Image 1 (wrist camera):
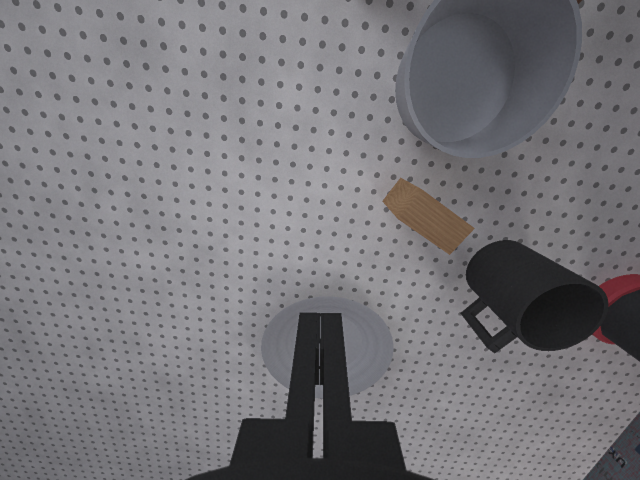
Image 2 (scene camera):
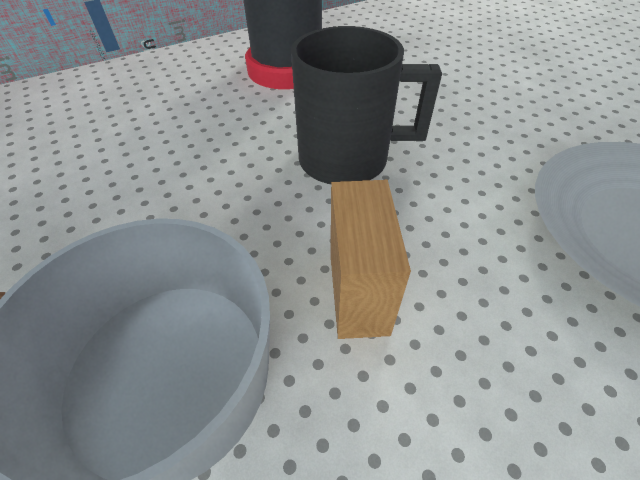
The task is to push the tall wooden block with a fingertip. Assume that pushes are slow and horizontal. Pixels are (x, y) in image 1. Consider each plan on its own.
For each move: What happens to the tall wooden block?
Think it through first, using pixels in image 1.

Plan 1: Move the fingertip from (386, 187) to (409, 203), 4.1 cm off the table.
Center of mass: (423, 213)
The line of the push goes through the center of mass.
That leaves almost no lever to turn it.
Answer: It slides along with almost no turn.

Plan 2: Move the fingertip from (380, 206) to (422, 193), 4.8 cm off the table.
Center of mass: (423, 213)
Looking along the push, its line passes 2.4 cm left of the center of mass.
Pushing on the left turns it clockwise.
Answer: It slides, and turns clockwise by about 30° (seen from above).

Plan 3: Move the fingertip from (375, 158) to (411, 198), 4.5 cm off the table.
Center of mass: (423, 213)
The line of the push goes through the center of mass.
That leaves almost no lever to turn it.
Answer: It slides along with almost no turn.

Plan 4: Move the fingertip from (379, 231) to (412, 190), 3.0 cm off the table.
Center of mass: (423, 213)
Looking along the push, its line passes 2.2 cm left of the center of mass.
Pushing on the left turns it clockwise.
Answer: It slides, and turns clockwise by about 50° (seen from above).

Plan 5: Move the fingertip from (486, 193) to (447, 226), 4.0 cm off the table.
Center of mass: (423, 213)
Looking along the push, its line passes 2.4 cm left of the center of mass.
Pushing on the left turns it clockwise.
Answer: It slides, and turns clockwise by about 35° (seen from above).
